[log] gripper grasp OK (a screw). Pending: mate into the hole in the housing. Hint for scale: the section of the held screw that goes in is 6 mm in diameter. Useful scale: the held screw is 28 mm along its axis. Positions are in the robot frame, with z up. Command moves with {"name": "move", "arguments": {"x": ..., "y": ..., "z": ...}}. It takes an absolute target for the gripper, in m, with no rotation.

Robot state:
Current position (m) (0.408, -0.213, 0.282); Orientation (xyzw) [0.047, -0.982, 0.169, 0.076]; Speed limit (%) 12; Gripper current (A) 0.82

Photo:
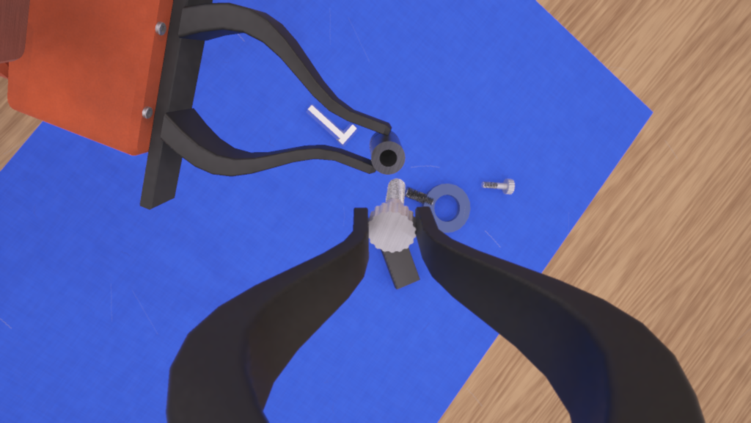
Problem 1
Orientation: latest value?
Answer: [0.047, -0.982, 0.169, 0.076]
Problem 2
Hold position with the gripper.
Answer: {"name": "move", "arguments": {"x": 0.408, "y": -0.213, "z": 0.282}}
